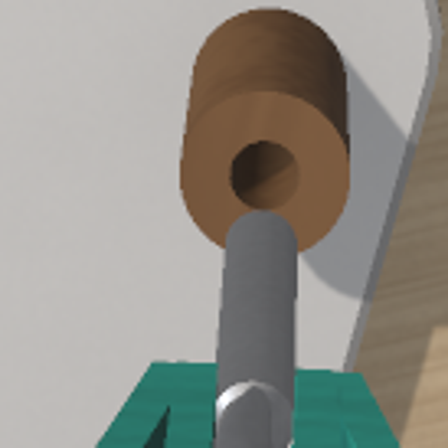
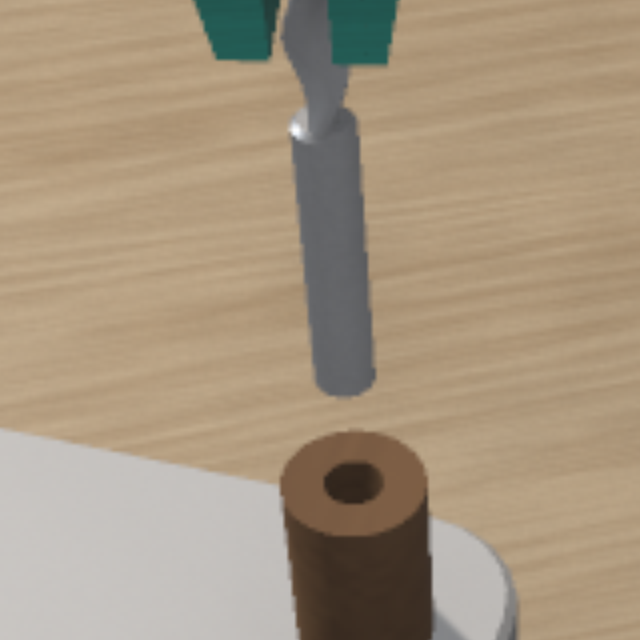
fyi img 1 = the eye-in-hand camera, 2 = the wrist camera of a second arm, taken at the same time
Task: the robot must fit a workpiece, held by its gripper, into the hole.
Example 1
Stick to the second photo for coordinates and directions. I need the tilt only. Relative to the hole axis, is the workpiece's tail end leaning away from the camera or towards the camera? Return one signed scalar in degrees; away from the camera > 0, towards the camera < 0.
0.0
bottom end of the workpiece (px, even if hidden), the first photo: [261, 242]
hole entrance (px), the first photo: [264, 175]
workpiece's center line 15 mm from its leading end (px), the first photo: [256, 343]
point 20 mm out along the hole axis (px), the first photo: [259, 296]
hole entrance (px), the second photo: [353, 482]
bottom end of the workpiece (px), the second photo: [345, 381]
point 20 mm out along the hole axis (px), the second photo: [338, 303]
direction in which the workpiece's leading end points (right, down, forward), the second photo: [-0.04, 0.60, 0.80]
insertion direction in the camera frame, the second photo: [-0.04, 0.60, 0.80]
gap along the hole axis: 11.7 mm
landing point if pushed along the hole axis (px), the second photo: [353, 482]
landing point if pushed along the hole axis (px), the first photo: [264, 175]
